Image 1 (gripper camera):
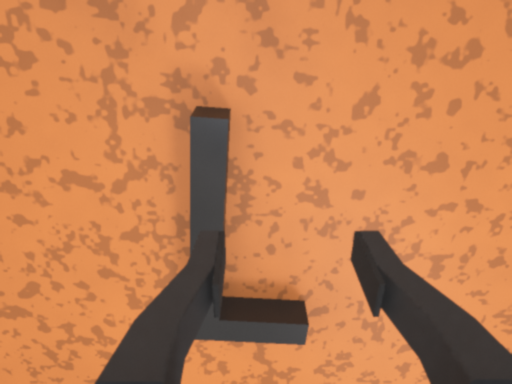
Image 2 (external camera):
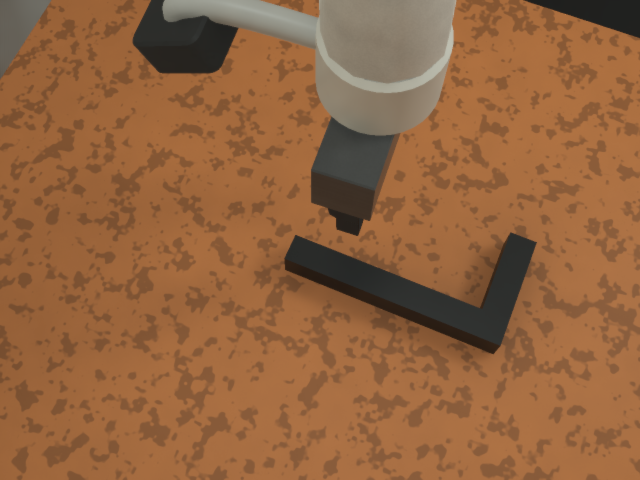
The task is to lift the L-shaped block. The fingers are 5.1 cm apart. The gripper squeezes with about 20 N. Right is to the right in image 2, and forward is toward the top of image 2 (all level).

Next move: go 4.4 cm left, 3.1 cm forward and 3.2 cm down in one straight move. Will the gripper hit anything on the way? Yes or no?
No
